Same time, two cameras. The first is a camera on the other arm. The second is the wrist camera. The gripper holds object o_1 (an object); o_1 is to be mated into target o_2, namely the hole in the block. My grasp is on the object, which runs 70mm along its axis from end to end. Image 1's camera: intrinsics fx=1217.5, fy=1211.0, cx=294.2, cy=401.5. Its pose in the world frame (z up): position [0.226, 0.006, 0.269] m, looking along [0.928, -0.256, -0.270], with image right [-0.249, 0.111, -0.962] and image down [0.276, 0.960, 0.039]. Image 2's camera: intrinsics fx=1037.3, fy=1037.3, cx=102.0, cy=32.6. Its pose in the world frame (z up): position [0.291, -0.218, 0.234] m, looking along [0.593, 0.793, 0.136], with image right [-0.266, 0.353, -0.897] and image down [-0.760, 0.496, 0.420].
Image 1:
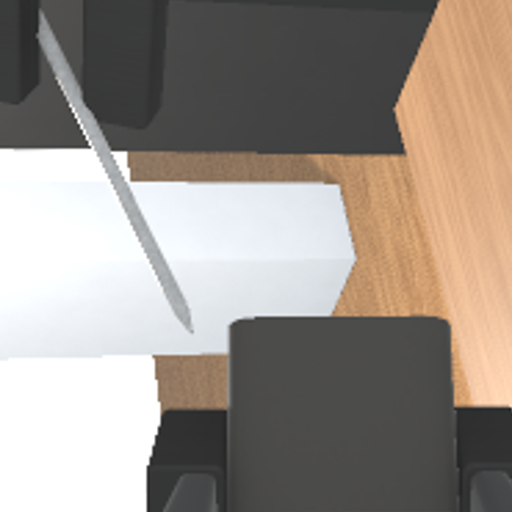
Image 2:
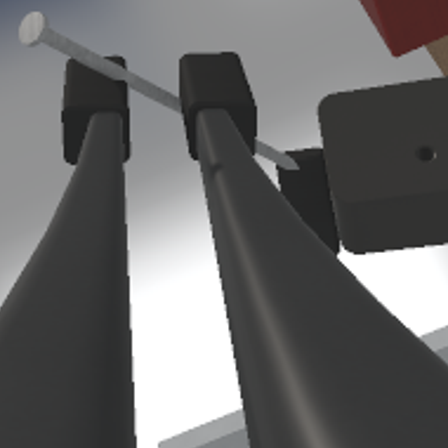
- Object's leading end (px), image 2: [298, 168]

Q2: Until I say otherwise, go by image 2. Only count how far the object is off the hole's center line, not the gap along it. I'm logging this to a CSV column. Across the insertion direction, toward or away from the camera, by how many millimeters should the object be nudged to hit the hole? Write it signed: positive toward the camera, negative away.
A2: -0.9

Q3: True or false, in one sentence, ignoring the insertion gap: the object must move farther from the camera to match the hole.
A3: True, it must move farther from the camera.
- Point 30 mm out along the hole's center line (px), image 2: [424, 66]

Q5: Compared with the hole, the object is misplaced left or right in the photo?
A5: Left

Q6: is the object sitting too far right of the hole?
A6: no
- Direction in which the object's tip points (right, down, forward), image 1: [0.44, 0.88, -0.20]
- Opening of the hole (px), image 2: [425, 153]
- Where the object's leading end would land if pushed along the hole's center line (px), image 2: [298, 169]
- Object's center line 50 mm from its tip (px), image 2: [122, 75]
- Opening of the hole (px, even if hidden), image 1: [363, 335]
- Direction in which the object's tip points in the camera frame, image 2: [0.65, 0.36, 0.67]
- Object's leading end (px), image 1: [192, 333]
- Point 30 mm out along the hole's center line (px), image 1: [358, 129]

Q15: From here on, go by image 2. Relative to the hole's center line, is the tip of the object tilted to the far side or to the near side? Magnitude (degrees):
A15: Far side, 5 degrees

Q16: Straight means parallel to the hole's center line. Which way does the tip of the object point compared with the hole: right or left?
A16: Right

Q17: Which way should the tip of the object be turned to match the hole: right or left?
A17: Left
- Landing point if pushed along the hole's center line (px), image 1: [192, 337]
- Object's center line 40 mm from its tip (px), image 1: [67, 81]

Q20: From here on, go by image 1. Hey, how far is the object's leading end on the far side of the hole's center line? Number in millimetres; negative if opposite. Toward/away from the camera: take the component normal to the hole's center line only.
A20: 0.5
